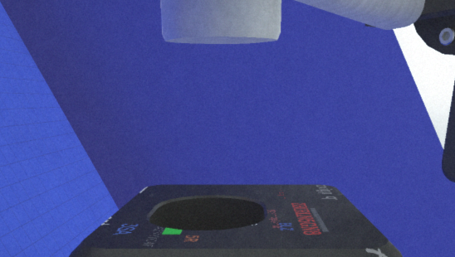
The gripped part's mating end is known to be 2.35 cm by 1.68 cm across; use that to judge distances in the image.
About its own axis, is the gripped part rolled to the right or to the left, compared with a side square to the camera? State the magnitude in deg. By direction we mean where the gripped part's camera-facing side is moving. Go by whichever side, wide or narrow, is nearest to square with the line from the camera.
right, 21 degrees
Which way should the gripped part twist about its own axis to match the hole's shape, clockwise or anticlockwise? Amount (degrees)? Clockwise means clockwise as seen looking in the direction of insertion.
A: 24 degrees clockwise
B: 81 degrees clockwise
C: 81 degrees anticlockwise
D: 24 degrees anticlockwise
A
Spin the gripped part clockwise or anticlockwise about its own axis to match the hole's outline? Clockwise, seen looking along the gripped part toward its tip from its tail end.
clockwise
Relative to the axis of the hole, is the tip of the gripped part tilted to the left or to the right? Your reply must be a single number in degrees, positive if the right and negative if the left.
0
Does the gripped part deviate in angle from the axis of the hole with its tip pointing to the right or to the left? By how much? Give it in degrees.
0 degrees
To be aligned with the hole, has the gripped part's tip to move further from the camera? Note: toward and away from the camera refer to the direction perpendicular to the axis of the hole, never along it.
yes
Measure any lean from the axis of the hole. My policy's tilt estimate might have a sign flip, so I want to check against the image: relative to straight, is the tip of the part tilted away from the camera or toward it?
The tip is tilted away from the camera.
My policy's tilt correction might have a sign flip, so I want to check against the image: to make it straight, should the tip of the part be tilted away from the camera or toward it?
The tip should be tilted toward the camera.
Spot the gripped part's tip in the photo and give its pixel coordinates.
(219, 40)
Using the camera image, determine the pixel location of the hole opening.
(209, 210)
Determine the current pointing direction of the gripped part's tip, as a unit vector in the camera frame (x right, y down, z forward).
[-0.01, 0.96, 0.27]
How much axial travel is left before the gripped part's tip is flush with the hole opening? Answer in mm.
29 mm
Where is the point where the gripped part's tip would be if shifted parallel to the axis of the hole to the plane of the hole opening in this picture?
(221, 214)
